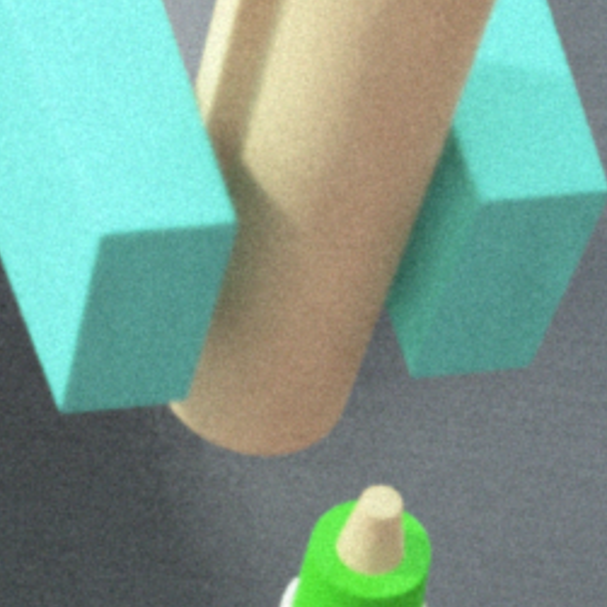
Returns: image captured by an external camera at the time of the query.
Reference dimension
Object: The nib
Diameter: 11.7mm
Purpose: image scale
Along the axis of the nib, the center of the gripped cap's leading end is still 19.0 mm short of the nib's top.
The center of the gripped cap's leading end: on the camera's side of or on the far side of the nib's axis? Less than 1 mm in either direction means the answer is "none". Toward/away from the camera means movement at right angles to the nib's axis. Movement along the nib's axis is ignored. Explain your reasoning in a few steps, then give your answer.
Lower end at [252, 381], nib at [381, 501]
Gap along the axis ≈ 19.0 mm
Pushed straight on, it lands at [230, 529]
Its miss has a component of 54.1 px towards the camera
Scale that way ≈ 9.34 px/mm
Offset = 54.1 / 9.34 = 5.8 mm
Answer: camera's side
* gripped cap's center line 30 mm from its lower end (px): [342, 101]
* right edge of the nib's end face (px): [401, 505]
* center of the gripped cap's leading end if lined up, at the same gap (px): [415, 352]
